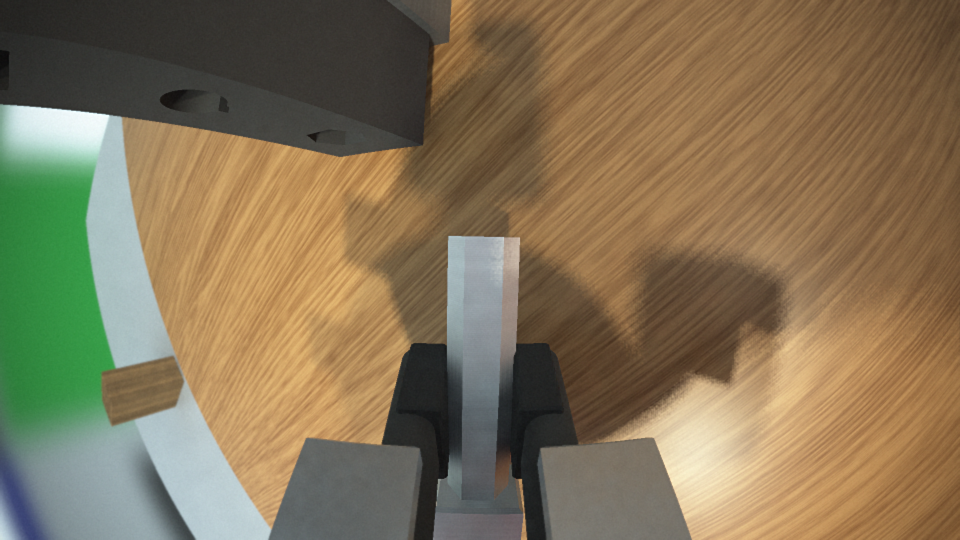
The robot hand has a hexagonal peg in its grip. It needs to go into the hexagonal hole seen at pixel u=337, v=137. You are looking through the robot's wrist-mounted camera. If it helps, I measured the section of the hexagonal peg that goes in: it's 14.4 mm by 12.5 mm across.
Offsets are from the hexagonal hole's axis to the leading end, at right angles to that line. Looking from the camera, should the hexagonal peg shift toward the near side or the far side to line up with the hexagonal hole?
Far side

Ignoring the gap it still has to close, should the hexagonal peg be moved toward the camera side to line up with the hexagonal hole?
No

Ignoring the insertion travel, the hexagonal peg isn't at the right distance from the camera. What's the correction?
Move it farther from the camera.

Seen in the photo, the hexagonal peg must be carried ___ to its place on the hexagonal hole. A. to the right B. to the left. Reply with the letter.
B

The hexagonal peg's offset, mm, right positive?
34.0 mm
